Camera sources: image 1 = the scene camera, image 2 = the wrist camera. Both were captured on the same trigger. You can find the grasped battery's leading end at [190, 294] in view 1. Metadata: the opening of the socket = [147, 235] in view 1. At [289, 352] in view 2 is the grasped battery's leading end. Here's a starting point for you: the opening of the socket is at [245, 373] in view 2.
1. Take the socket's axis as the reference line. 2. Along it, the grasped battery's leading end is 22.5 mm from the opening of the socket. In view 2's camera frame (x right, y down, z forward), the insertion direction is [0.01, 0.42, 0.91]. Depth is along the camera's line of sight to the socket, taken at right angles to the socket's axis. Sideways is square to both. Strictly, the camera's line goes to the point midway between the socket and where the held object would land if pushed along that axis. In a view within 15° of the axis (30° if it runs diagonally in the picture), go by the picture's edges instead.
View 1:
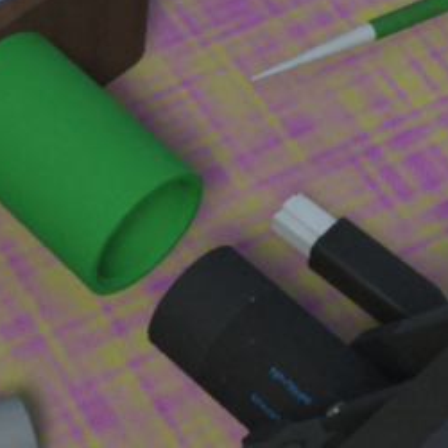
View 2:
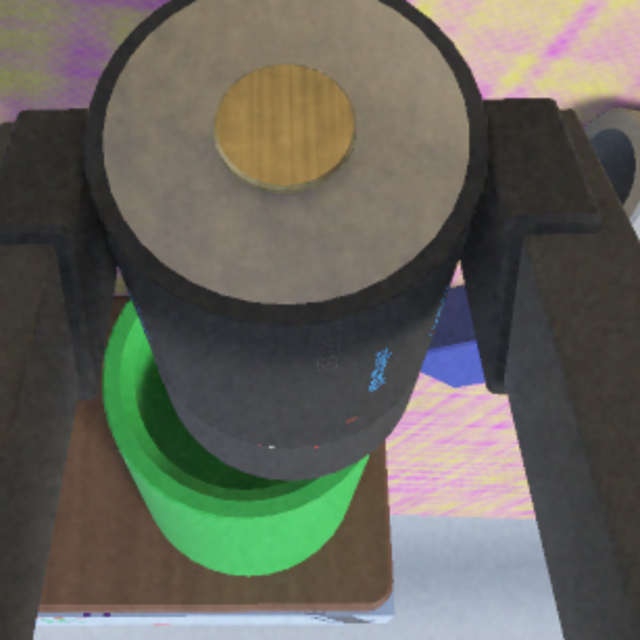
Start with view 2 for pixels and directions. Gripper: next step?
Shift the grasped battery 6.1 mm left and 3.6 mm to the far side. Then guide it straight in.
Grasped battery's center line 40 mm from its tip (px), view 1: [303, 393]
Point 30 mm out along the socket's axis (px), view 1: [225, 307]
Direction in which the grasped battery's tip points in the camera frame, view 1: [-0.68, -0.57, 0.46]
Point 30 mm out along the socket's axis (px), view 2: [243, 305]
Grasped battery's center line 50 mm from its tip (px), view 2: [286, 188]
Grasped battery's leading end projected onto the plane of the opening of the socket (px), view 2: [285, 398]
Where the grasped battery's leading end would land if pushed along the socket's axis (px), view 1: [132, 239]
